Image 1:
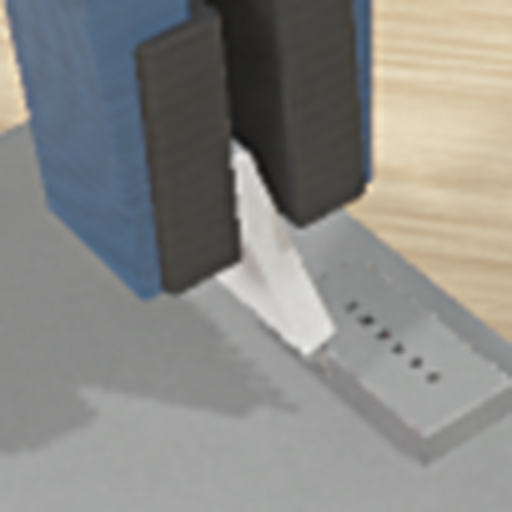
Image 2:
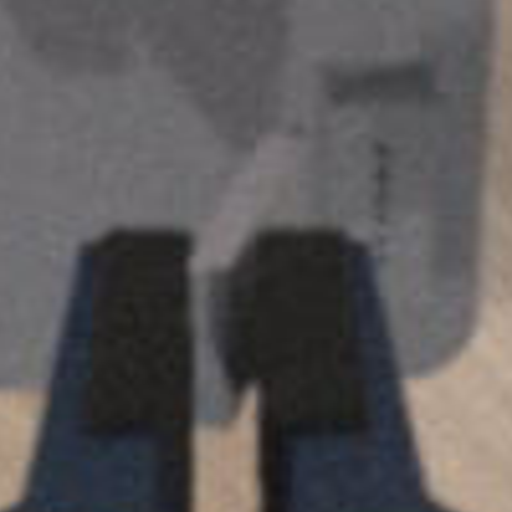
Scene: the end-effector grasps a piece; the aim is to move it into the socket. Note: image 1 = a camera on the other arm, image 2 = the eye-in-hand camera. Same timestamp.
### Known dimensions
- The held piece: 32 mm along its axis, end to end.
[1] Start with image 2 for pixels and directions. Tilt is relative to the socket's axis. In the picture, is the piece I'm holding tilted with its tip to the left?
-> No

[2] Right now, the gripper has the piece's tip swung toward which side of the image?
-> Right

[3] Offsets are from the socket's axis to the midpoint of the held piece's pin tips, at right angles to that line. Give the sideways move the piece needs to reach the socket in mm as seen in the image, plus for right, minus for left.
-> +8 mm

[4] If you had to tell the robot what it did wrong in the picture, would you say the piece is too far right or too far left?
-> I'd say it's too far left.

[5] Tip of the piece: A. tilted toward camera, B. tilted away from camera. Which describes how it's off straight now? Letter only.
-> B

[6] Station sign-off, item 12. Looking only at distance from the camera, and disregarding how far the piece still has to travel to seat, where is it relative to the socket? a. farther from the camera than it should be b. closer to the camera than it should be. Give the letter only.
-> b
